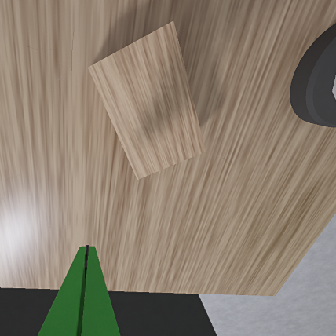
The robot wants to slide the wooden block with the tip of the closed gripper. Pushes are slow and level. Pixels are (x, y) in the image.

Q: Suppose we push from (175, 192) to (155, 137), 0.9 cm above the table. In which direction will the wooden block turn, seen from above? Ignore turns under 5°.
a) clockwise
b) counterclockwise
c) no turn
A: c
